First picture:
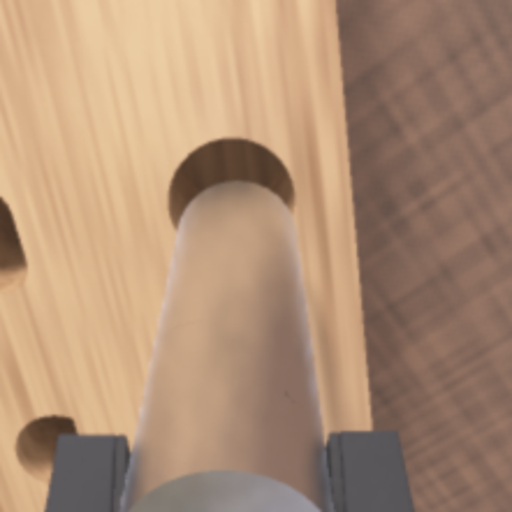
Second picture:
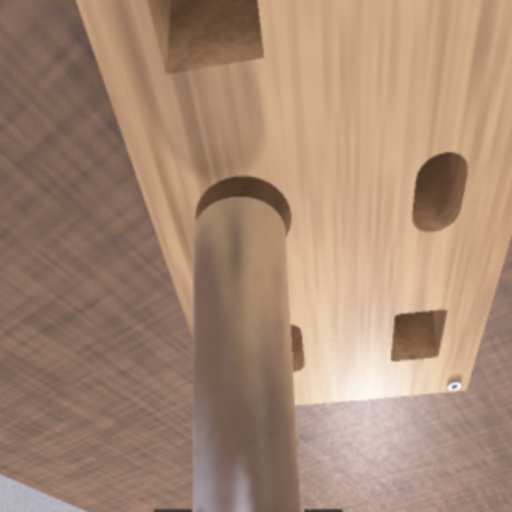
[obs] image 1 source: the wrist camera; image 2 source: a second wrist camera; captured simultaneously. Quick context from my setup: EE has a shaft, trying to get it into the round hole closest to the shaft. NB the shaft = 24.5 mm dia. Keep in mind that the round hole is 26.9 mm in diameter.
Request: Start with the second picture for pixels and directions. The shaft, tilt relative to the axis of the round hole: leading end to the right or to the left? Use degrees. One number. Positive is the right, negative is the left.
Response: -2
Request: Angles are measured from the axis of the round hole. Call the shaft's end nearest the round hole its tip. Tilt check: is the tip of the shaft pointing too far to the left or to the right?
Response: left
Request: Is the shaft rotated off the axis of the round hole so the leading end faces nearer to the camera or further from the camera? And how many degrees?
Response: 3° nearer
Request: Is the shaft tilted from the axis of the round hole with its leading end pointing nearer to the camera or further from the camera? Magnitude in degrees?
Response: 3° nearer
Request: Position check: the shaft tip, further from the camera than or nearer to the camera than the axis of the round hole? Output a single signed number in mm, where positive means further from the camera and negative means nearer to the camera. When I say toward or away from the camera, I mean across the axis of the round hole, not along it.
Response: -4.3
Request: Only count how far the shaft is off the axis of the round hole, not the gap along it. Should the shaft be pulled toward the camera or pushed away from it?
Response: pushed
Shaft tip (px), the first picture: (236, 241)
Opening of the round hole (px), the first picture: (231, 202)
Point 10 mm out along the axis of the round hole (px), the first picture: (231, 220)
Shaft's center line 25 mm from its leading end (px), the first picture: (235, 286)
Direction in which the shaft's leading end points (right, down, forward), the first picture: [0.03, -0.53, 0.85]
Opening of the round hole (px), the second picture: (243, 220)
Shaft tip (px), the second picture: (239, 236)
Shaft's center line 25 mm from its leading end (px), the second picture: (241, 315)
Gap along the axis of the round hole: 10.6 mm
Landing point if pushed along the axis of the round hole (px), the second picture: (239, 206)
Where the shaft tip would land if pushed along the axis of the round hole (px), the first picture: (236, 222)
